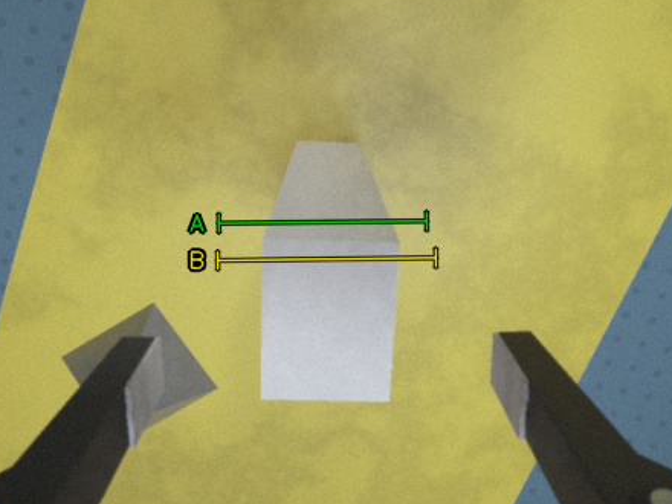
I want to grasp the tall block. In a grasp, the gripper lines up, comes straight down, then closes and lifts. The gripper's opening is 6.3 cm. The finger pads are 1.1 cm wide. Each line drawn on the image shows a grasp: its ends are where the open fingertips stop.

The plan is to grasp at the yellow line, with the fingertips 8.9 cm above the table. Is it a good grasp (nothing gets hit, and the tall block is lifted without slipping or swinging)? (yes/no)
yes
